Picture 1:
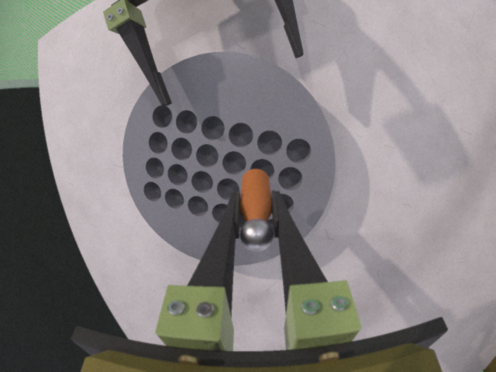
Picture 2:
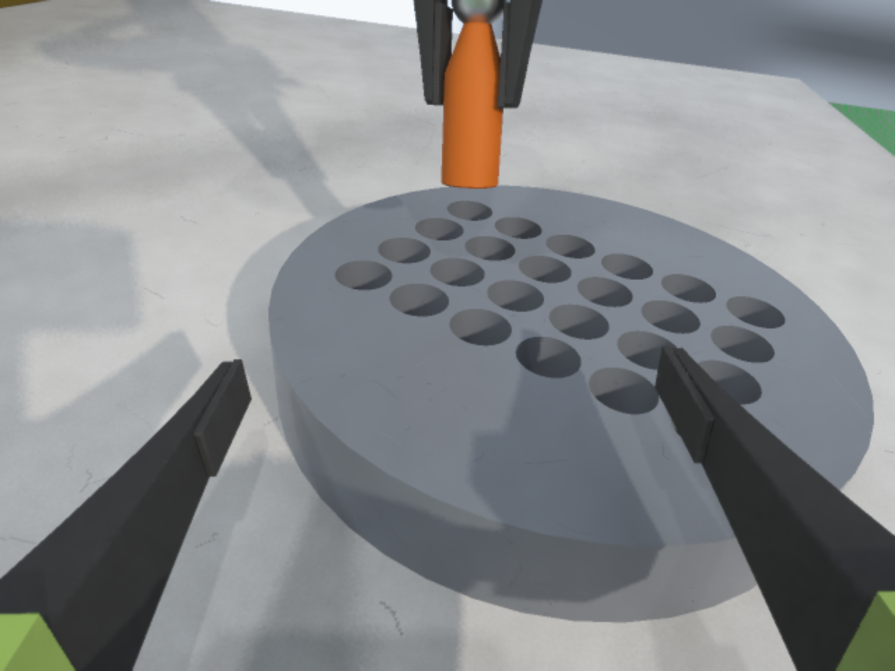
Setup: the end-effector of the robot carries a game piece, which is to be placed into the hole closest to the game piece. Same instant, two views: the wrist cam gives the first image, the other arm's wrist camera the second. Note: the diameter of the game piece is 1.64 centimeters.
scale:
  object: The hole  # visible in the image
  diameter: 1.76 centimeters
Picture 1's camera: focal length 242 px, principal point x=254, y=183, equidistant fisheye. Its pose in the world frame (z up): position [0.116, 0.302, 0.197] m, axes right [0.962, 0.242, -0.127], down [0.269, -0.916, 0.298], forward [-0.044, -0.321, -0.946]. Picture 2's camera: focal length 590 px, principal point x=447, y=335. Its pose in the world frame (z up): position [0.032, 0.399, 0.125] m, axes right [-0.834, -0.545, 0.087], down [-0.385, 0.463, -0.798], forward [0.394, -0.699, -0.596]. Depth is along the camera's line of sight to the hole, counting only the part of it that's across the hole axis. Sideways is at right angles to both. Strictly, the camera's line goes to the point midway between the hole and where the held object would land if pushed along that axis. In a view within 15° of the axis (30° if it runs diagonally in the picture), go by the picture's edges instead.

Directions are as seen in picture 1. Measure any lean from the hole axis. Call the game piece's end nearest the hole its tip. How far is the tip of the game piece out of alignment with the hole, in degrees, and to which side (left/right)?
12 degrees, left
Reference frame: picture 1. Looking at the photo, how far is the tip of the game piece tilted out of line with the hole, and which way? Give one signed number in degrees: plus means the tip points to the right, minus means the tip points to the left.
-12°
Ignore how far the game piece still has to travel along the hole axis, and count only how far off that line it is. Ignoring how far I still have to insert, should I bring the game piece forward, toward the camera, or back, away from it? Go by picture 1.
I should bring it back.
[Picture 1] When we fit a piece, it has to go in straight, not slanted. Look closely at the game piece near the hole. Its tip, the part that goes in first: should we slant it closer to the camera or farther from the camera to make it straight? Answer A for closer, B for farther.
B
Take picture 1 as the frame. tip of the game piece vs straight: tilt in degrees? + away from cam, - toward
-10°
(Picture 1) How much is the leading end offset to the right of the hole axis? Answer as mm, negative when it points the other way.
-1.6
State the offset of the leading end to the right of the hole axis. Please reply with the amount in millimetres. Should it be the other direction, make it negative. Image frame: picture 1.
-1.6
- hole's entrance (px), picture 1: x=262, y=170
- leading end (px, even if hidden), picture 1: x=255, y=180
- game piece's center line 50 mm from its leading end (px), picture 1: x=256, y=239
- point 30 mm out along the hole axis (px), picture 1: x=257, y=183
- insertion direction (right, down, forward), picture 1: [0.13, -0.30, 0.95]
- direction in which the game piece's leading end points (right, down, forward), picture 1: [-0.01, -0.51, 0.86]
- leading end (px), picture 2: x=469, y=184
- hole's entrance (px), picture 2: x=457, y=271
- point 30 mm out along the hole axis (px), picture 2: x=467, y=182
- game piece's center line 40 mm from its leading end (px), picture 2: x=477, y=28
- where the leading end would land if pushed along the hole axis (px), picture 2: x=459, y=274
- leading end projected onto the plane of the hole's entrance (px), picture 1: x=260, y=168
